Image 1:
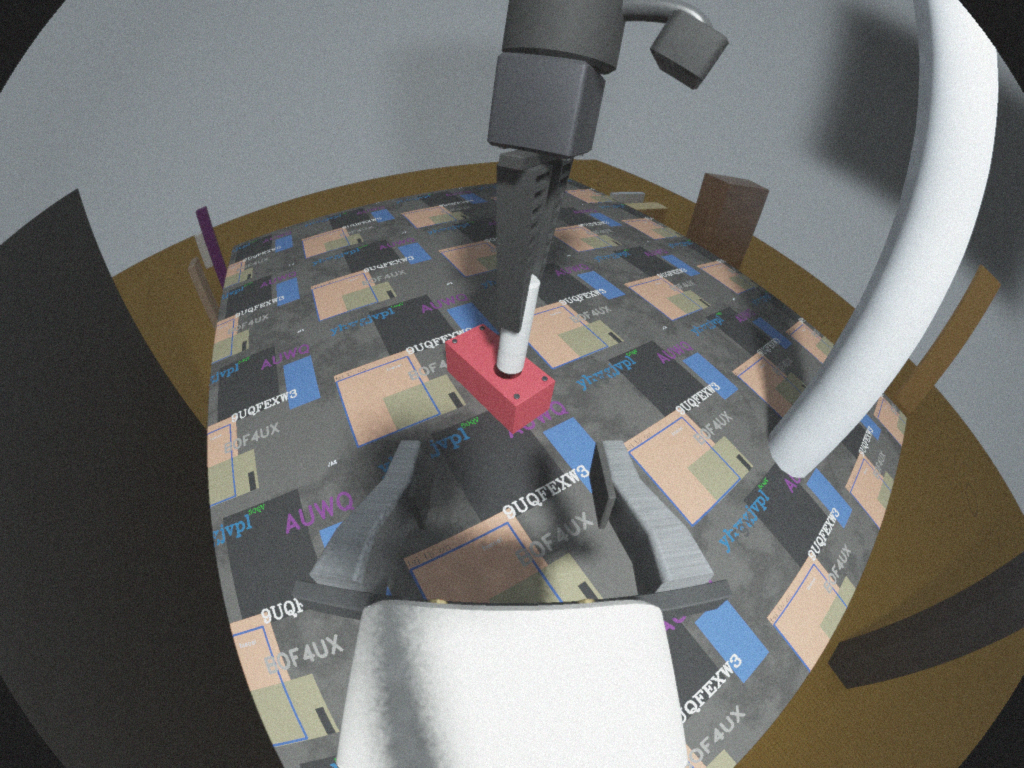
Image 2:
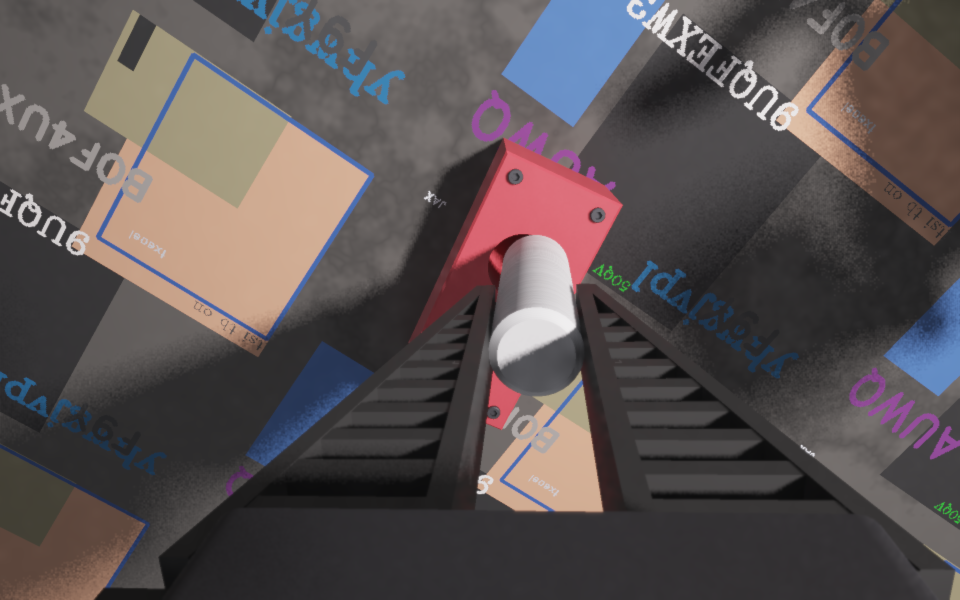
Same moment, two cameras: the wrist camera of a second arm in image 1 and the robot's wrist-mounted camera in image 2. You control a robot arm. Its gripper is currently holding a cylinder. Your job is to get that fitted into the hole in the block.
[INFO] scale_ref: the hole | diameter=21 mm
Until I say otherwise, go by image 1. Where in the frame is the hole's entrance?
(507, 368)
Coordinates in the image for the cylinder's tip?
(509, 366)
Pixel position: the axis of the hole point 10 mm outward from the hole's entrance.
(508, 358)
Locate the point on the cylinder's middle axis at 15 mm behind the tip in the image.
(512, 349)
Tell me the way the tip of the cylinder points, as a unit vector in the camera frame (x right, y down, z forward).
[-0.13, 0.71, 0.69]
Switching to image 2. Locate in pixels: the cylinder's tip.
(535, 265)
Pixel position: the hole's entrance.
(522, 267)
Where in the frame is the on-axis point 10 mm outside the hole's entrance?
(524, 277)
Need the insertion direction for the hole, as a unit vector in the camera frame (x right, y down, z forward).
[0.01, -0.34, 0.94]
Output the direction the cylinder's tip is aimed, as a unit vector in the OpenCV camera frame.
[0.07, -0.30, 0.95]
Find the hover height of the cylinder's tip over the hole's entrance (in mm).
6.6
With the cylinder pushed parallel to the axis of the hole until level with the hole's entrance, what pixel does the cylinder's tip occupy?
(533, 259)
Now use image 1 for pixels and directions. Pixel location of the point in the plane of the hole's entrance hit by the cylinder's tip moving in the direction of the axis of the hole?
(509, 373)
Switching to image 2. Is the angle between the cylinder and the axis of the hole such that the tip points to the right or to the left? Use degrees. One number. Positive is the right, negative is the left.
3
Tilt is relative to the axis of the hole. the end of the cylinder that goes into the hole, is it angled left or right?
right
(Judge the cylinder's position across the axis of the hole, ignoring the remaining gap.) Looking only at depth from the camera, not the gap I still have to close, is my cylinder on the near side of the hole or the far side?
It's on the near side.
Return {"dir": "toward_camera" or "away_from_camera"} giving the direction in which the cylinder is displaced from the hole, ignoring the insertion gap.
{"dir": "toward_camera"}
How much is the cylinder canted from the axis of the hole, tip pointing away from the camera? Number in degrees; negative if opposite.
3
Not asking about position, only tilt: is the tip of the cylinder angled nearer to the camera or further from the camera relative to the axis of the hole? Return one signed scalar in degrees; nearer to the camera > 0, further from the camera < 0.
-3
